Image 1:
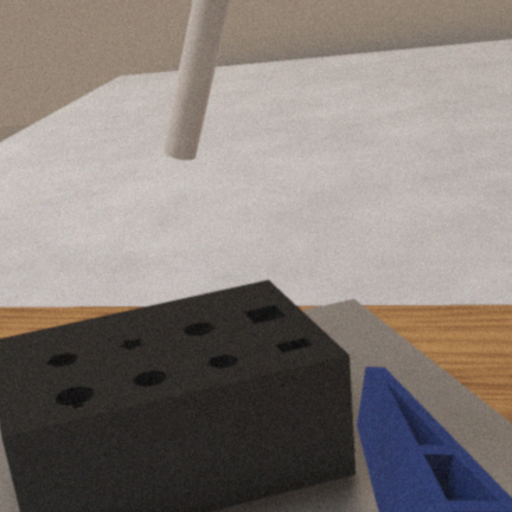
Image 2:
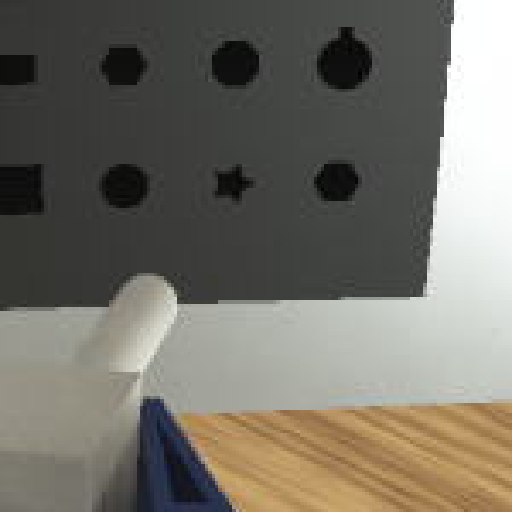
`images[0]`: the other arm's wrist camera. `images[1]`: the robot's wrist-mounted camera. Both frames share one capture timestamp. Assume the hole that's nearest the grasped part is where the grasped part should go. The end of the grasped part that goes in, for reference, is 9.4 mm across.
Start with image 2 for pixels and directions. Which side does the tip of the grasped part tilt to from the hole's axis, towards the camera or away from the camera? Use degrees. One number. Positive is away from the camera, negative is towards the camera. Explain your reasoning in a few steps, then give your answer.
Tip at (148, 303)
50 mm back along its center line: (65, 426)
If it were straight, that would be at (181, 496)
The difference has a component of 73.9 px towards the camera
At about 6.61 px/mm, that's 73.9 / 6.61 = 11.2 mm
Its tail end leans asin(11.2 / 50) = 13° that way, so its tip points away from the camera
So: 13

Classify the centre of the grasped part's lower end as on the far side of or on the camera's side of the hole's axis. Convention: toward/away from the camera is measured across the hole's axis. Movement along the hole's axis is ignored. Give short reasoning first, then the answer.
Image 2: tip at (148, 303), hole at (124, 186)
Image 1: tip at (179, 153), hole at (199, 329)
Let g be the gap along the axis, d the offset away from image 2's camera, and s the offset to the right in image 2
s ≈ 0.6 mm
In image 2 it looks 18.8 mm out along the axis: 0.4 g + 0.92 d = 18.8
In image 1 it looks 49.7 mm out along the axis: 0.91 g + 0.38 d - 0.15 s = 49.7
Solving: g = 56.4 mm, d = -4.1 mm
So: camera's side

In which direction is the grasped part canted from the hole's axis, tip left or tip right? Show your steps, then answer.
Tip at (148, 303)
50 mm back along its center line: (65, 426)
If it were straight, that would be at (181, 496)
The difference has a component of 102.2 px left
At about 8.17 px/mm, that's 102.2 / 8.17 = 12.5 mm
Its tail end leans asin(12.5 / 50) = 14° that way, so its tip points right
So: right
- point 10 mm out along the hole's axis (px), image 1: (195, 299)
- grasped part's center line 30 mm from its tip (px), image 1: (201, 46)
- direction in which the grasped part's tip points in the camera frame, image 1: [-0.18, 0.84, 0.52]
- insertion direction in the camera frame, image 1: [0.14, 0.90, 0.42]
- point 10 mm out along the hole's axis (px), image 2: (128, 206)
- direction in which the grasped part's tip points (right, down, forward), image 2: [0.30, -0.35, 0.89]
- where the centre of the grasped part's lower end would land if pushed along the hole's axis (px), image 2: (124, 168)
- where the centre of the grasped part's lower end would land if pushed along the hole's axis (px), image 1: (202, 333)
